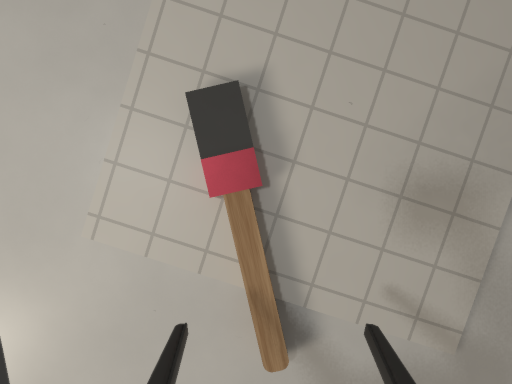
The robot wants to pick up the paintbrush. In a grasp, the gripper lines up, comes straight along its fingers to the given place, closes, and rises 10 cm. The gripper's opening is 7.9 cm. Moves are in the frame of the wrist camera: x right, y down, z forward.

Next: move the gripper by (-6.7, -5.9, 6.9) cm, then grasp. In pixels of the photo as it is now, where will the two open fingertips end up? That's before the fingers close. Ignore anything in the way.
(114, 194) and (229, 194)

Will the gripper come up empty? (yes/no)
yes

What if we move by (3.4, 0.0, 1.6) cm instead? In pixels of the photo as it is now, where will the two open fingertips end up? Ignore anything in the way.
(263, 312) and (420, 313)

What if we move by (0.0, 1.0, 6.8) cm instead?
(211, 295) and (326, 295)

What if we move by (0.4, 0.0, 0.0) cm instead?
(196, 328) and (373, 328)

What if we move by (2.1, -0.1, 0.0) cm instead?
(234, 324) and (410, 325)

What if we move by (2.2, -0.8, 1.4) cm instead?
(239, 297) and (398, 297)
